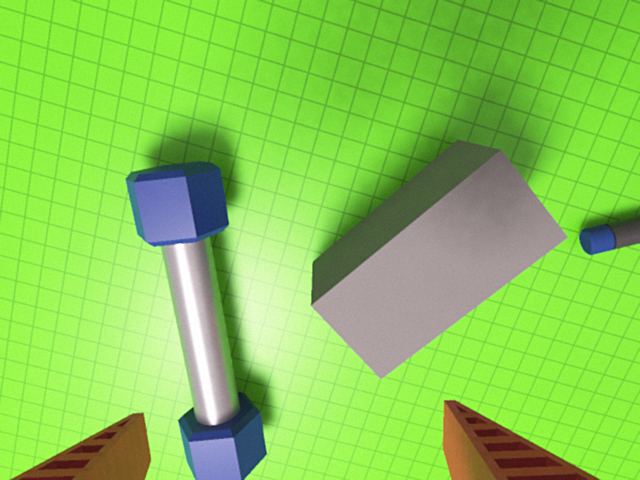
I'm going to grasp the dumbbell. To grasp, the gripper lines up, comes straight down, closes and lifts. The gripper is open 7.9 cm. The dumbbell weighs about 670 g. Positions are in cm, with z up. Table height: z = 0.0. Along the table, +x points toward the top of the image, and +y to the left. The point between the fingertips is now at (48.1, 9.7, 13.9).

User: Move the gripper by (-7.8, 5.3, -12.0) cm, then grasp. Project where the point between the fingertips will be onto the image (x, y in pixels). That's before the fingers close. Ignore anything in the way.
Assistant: (211, 412)

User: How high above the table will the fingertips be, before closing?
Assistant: 1.9 cm

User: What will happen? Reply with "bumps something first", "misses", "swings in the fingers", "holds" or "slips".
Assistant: swings in the fingers

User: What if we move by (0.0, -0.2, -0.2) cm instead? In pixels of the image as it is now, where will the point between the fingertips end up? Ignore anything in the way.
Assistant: (303, 425)

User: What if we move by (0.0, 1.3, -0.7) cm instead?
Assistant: (250, 415)

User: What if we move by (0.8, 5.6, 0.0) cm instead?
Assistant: (80, 406)

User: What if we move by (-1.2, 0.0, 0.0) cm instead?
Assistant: (295, 467)

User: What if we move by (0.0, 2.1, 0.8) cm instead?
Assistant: (211, 450)

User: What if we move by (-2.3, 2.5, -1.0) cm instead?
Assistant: (215, 474)
